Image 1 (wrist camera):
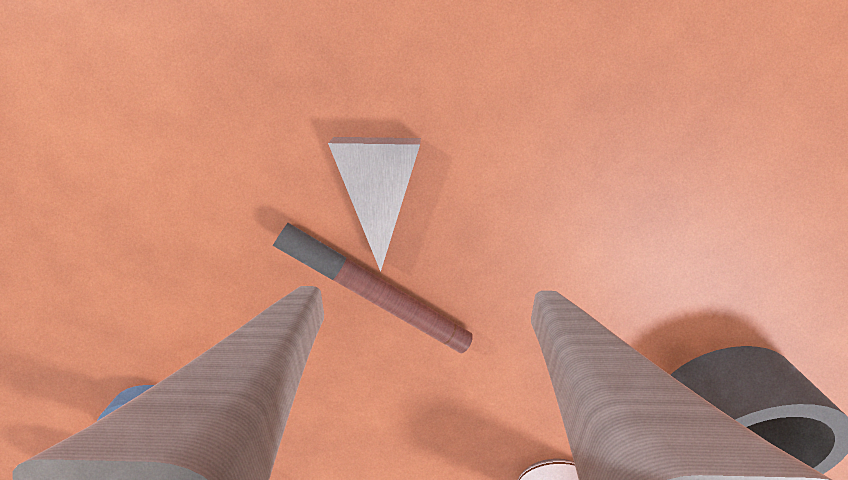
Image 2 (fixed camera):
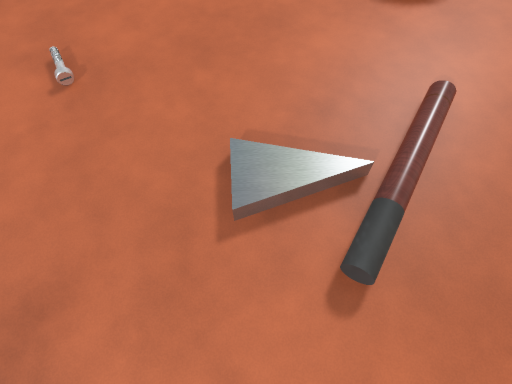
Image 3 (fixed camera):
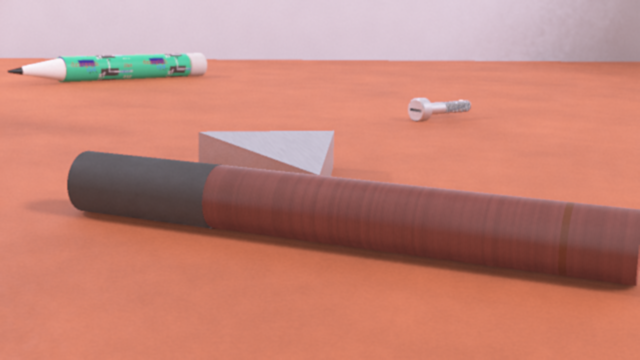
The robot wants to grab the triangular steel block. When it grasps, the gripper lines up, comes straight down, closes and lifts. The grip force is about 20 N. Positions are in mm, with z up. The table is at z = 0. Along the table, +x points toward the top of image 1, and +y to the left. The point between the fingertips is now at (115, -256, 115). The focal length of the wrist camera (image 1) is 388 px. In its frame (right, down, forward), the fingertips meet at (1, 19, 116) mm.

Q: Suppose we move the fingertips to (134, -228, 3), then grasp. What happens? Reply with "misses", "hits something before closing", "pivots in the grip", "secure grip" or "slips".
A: secure grip

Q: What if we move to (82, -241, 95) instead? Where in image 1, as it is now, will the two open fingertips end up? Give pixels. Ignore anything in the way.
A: (308, 337) and (470, 340)

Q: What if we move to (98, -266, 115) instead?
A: (361, 347) and (557, 351)
